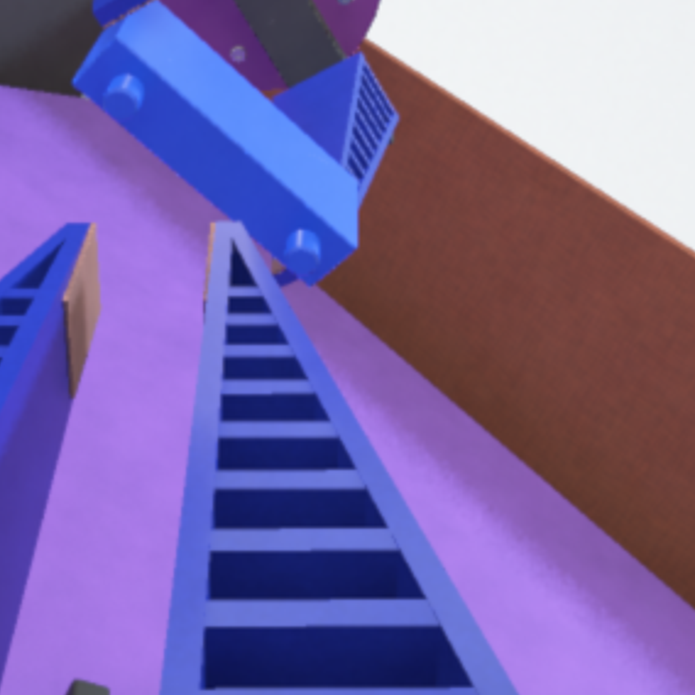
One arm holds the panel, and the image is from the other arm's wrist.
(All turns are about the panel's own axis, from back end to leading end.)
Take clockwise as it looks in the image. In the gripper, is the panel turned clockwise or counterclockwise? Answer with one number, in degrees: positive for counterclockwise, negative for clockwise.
+15.7
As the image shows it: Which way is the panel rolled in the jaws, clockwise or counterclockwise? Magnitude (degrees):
Counterclockwise, 15.7 degrees
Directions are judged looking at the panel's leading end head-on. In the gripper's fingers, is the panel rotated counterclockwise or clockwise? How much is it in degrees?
Counterclockwise, 15.7 degrees
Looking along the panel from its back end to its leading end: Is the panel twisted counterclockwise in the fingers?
No
